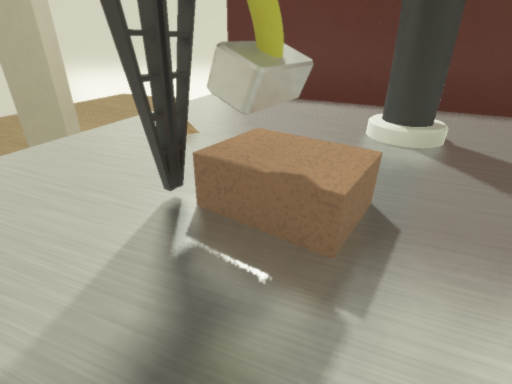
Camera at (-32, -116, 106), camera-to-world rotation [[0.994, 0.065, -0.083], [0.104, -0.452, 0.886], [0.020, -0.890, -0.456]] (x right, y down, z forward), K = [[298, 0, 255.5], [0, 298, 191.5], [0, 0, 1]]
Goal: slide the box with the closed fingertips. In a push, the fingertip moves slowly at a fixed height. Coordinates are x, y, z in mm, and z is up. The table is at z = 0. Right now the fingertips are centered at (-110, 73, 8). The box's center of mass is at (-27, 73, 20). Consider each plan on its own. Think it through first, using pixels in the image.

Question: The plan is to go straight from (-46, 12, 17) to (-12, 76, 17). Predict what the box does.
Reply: Center of mass: (287, 179)
Path: (250, 231) to (309, 182)
Looking along the push, its line passes 13 mm right of the center of mass.
Pushing on the right turns it counterclockwise.
Answer: It slides, and turns counterclockwise by about 25° (seen from above).

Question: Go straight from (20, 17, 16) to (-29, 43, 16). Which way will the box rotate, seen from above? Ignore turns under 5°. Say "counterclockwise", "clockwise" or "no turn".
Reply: Center of mass: (287, 179)
Path: (378, 235) to (283, 204)
Looking along the push, its line passes 27 mm left of the center of mass.
Pushing on the left turns it clockwise.
Answer: clockwise

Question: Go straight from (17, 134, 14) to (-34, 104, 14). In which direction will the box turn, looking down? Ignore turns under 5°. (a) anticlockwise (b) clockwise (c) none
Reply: Center of mass: (287, 179)
Path: (339, 159) to (279, 169)
Looking along the push, its line passes 30 mm right of the center of mass.
Pushing on the right turns it counterclockwise.
Answer: a

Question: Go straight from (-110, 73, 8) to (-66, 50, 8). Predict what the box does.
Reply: Center of mass: (287, 179)
Path: (173, 187) to (227, 207)
Looking along the push, its line passes 38 mm right of the center of mass.
Pushing on the right turns it counterclockwise.
Answer: It slides, and turns counterclockwise by about 15° (seen from above).

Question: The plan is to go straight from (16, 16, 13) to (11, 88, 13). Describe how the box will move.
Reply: Center of mass: (287, 179)
Path: (369, 242) to (339, 183)
Looking along the push, its line passes 40 mm right of the center of mass.
Pushing on the right turns it counterclockwise.
Answer: It slides, and turns counterclockwise by about 20° (seen from above).

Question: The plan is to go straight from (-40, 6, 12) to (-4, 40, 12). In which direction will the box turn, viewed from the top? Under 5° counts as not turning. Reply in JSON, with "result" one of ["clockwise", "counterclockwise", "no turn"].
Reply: Center of mass: (287, 179)
Path: (260, 246) to (325, 216)
Looking along the push, its line passes 40 mm right of the center of mass.
Pushing on the right turns it counterclockwise.
Answer: {"result": "counterclockwise"}

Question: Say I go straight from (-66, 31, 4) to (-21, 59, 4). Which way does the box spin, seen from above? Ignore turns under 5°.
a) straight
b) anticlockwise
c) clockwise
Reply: Center of mass: (287, 179)
Path: (220, 228) to (295, 209)
Looking along the push, its line passes 15 mm right of the center of mass.
Pushing on the right turns it counterclockwise.
Answer: b
